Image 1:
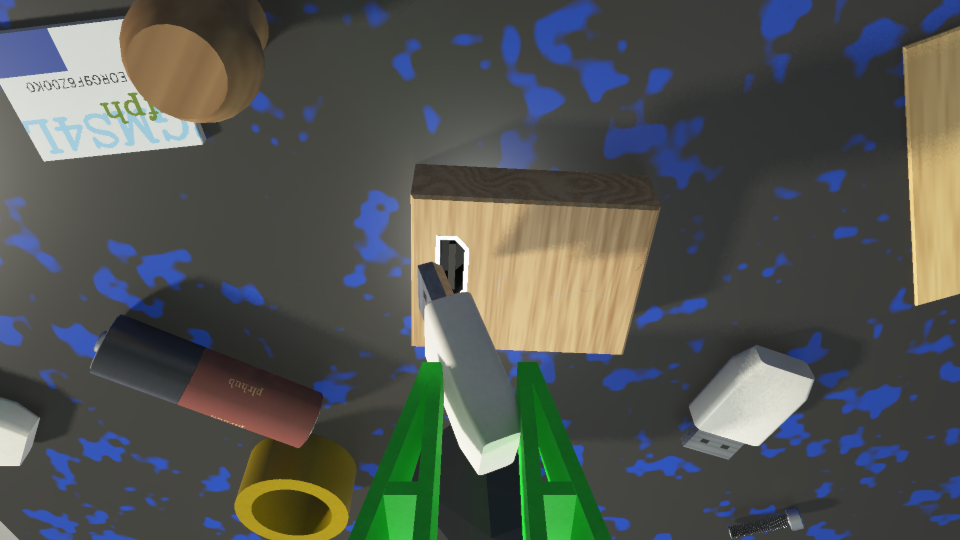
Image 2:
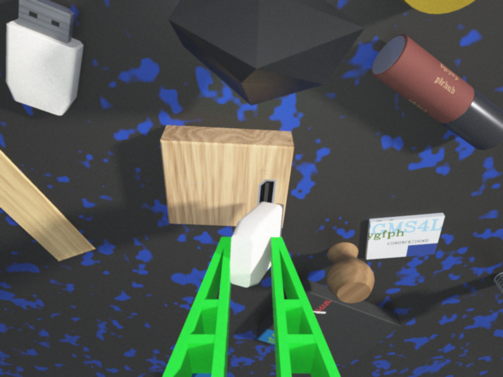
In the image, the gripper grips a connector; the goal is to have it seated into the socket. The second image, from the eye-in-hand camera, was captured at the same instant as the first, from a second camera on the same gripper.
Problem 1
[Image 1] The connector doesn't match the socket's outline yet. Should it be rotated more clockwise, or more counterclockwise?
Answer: It should be rotated more clockwise.
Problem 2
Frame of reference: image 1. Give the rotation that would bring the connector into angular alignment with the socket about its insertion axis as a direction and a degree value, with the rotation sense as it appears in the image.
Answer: clockwise 3.2 deg
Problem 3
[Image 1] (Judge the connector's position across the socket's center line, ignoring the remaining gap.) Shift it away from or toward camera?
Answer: Away
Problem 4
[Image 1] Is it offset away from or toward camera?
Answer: Toward
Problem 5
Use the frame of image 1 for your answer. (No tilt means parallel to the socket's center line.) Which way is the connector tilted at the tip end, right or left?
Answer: Left
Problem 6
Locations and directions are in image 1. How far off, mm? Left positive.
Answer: 4.0 mm
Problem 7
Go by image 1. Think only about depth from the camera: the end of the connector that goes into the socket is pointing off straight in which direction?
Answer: Toward the camera
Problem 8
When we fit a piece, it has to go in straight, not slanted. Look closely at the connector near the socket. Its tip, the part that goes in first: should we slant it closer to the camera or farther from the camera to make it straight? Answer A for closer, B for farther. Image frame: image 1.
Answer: B
